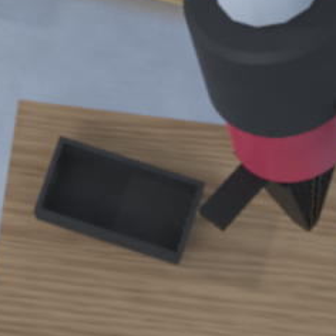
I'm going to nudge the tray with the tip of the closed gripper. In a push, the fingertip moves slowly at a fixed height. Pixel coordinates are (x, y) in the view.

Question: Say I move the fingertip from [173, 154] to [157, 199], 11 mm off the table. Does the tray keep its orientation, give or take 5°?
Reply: No.
